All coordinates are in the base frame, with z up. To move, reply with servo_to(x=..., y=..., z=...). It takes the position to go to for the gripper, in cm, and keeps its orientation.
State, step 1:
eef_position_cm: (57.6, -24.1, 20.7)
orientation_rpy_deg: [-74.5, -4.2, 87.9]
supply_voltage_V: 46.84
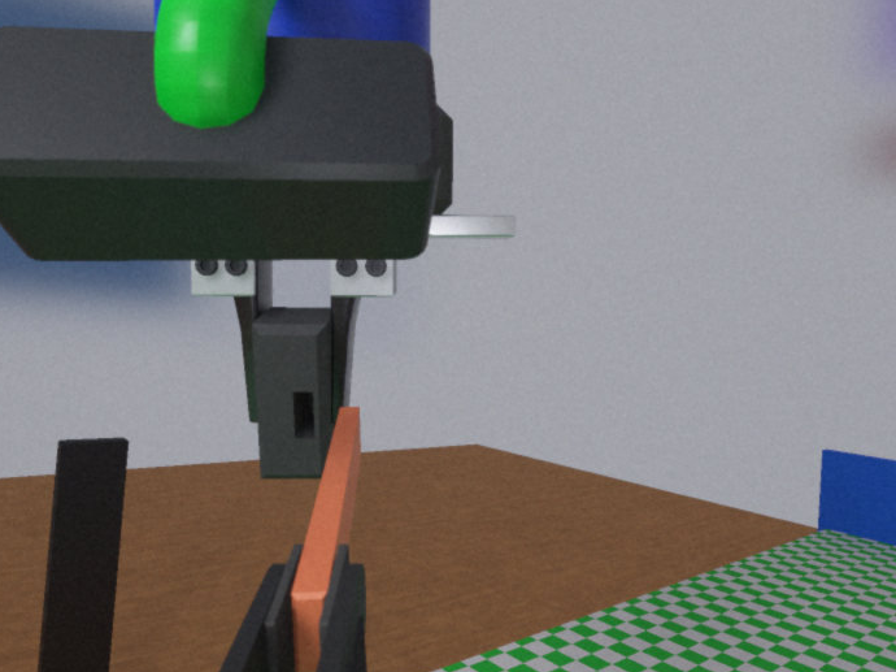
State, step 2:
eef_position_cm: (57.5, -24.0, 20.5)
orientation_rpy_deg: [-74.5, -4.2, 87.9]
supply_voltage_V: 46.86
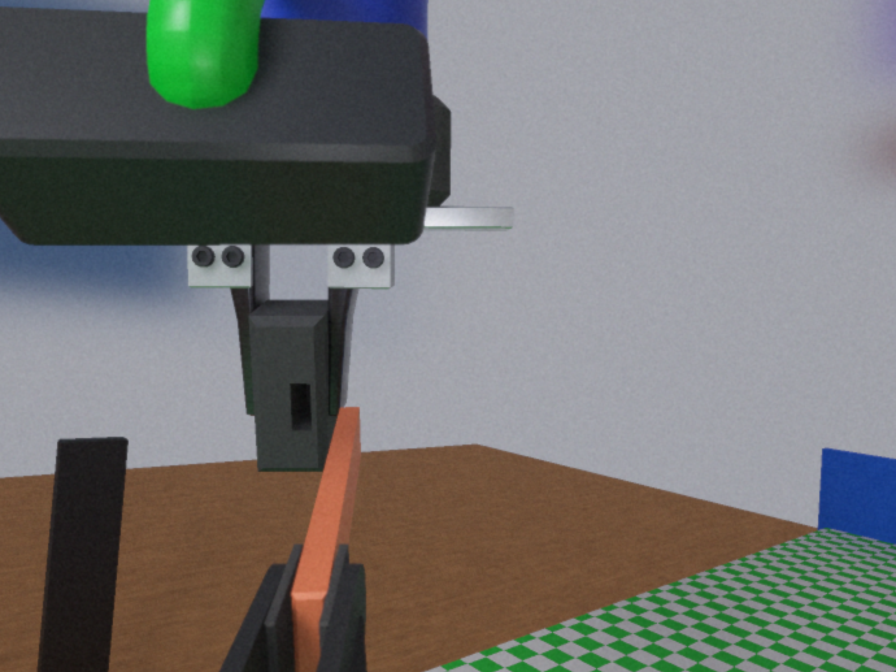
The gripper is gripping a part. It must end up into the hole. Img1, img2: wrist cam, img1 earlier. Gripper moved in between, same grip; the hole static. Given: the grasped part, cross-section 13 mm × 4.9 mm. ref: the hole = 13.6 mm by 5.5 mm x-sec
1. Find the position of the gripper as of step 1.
(57.6, -24.1, 20.7)
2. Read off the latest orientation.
[-74.5, -4.2, 87.9]
